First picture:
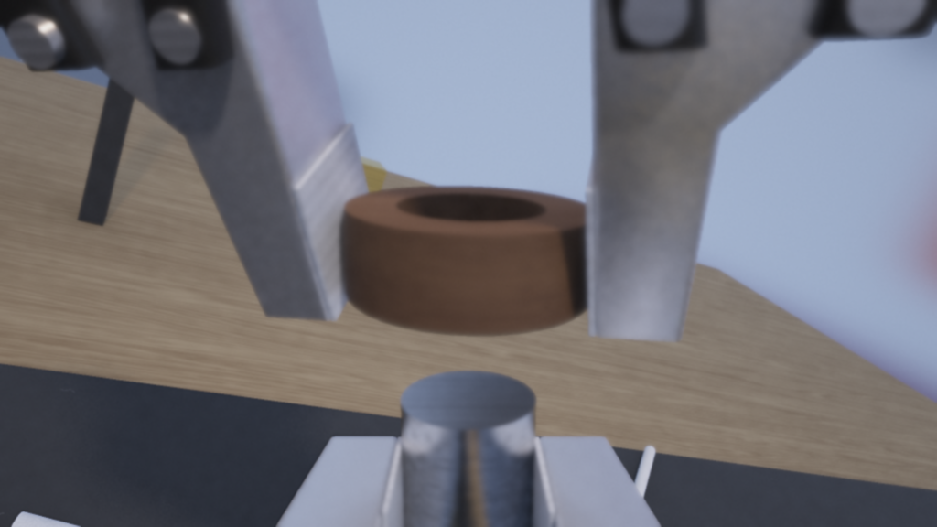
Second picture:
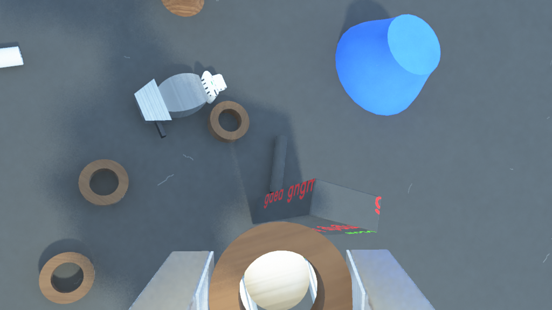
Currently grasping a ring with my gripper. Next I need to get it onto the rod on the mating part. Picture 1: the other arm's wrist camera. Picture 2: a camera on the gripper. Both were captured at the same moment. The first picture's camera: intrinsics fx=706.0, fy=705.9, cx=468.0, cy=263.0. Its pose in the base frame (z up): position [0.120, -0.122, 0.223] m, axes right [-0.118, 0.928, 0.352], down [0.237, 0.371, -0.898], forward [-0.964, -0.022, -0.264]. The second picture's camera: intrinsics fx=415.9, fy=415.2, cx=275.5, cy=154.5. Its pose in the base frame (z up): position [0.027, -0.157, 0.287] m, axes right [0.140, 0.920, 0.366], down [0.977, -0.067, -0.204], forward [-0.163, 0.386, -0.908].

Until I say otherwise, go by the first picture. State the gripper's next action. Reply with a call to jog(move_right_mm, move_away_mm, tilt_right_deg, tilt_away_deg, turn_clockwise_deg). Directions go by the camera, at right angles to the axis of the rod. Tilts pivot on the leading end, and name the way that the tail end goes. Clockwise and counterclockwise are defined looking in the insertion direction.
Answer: jog(0.0, 0.2, -2, 1, 0)
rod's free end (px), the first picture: (468, 397)
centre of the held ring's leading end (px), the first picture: (468, 291)
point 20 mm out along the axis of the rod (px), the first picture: (468, 239)
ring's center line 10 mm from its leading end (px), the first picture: (471, 209)
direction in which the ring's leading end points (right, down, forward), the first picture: [-0.03, 0.96, 0.27]
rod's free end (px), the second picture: (277, 277)
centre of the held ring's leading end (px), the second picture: (278, 286)
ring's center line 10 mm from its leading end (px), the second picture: (281, 294)
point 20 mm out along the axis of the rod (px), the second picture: (279, 290)
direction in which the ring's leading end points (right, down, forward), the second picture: [-0.05, 0.15, 0.99]
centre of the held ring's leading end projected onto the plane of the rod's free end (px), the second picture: (277, 277)
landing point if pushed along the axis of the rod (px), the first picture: (468, 398)
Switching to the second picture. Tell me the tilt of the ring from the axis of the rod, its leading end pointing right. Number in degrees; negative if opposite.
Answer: -2
